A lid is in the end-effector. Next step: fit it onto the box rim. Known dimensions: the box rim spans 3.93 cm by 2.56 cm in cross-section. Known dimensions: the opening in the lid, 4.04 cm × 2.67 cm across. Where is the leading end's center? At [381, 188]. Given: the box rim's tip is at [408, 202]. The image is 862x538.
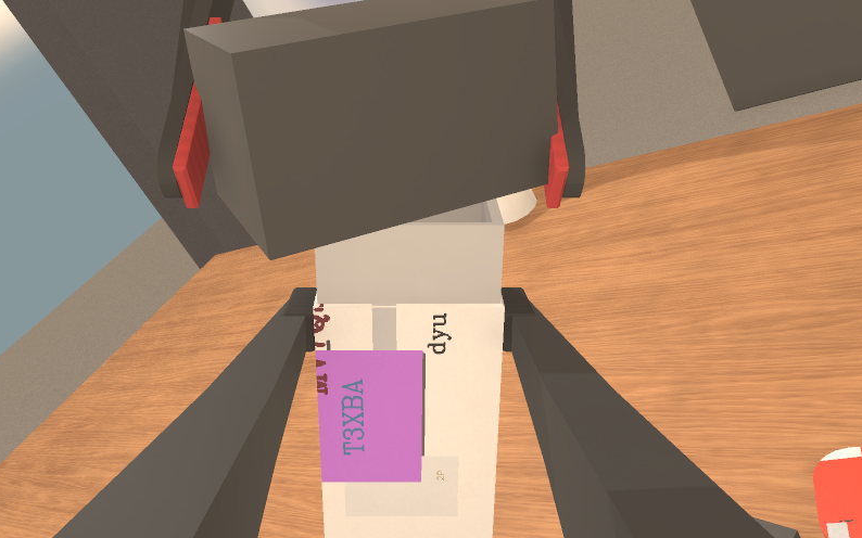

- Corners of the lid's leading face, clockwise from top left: [217, 195], [459, 137], [559, 181], [269, 261]
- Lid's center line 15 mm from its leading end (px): [369, 93]
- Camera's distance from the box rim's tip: 17.3 cm
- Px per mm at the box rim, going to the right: 4.5
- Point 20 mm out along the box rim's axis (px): [409, 114]
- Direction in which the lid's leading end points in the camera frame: [0.10, 0.92, 0.37]
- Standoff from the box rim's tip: 20.9 mm
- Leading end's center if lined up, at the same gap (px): [409, 110]
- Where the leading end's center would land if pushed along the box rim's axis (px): [382, 308]
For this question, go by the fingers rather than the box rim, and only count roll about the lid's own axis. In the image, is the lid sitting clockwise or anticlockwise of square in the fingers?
anticlockwise
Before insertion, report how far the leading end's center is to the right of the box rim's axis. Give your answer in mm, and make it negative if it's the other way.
-5.0
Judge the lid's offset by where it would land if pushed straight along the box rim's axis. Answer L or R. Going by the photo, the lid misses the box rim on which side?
L
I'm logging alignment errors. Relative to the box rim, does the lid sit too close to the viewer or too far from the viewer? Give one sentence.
It sits too close to the viewer.
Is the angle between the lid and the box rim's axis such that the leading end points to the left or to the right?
Right
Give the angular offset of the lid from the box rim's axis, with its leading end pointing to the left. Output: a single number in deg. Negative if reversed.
-6.0
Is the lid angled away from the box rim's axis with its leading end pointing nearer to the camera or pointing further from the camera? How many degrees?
0.3 degrees nearer
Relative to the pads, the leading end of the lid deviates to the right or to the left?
Right
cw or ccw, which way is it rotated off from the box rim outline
ccw
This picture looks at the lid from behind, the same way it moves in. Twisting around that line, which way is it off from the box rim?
Counterclockwise.
